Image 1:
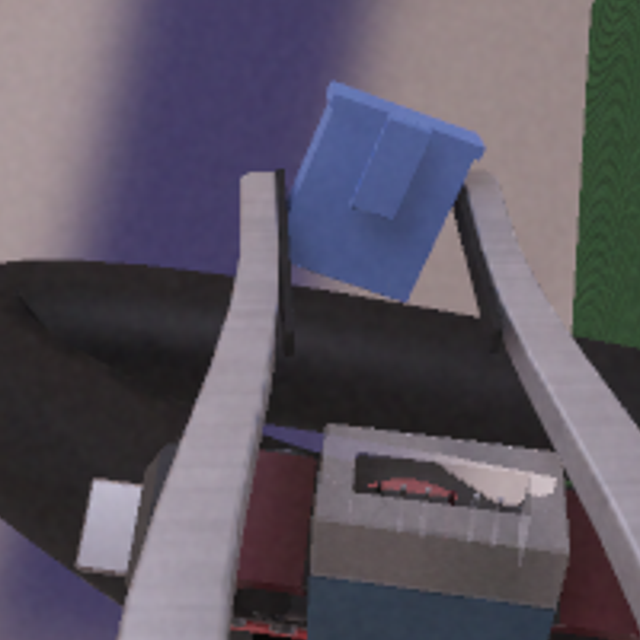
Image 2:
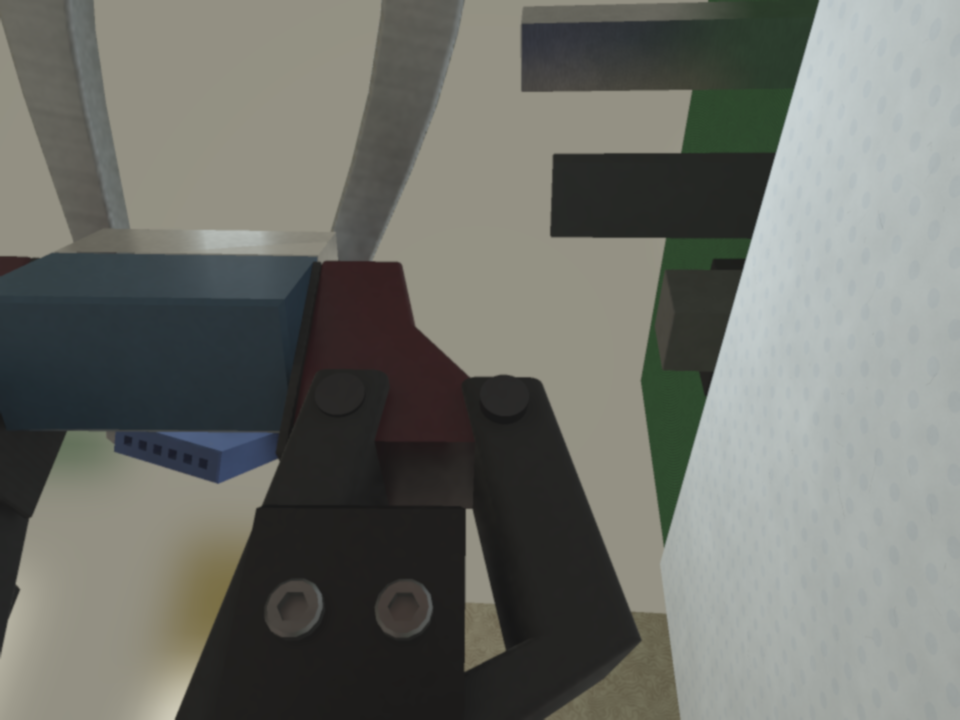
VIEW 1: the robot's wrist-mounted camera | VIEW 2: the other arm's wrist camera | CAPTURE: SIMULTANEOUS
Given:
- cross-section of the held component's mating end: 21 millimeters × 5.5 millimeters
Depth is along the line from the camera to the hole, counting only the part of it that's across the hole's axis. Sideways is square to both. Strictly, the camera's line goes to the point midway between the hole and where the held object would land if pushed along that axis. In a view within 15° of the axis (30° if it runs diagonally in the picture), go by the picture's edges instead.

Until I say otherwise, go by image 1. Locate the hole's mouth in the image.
(441, 482)
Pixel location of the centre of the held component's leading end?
(337, 272)
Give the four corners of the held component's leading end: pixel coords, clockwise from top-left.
(269, 241), (401, 286), (405, 304), (269, 258)
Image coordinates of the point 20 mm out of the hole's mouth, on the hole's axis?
(457, 369)
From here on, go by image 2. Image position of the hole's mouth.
(229, 283)
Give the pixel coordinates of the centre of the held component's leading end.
(164, 452)
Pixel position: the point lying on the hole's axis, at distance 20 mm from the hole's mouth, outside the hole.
(269, 245)
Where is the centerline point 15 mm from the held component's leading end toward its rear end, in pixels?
(225, 432)
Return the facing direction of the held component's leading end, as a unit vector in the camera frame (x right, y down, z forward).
[-0.29, 0.10, -0.95]
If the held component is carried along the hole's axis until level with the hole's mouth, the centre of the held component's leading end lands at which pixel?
(151, 469)
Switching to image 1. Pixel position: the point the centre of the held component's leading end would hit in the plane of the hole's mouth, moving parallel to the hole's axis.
(335, 298)
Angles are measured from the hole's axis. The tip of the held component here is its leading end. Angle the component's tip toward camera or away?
away
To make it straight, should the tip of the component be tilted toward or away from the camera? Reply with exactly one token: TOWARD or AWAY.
AWAY
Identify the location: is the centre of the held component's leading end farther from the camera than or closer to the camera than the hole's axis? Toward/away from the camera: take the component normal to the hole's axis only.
farther
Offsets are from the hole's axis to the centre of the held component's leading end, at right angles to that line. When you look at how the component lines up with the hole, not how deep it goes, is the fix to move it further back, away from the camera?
No
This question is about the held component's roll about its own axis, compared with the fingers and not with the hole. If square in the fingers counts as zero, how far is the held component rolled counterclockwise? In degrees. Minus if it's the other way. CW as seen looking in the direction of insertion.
-1.0
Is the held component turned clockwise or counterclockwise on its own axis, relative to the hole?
counterclockwise
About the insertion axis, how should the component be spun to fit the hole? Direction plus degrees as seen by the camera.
CW 6.6°
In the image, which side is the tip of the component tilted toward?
Left
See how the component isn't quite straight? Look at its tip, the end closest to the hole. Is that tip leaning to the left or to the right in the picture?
Left
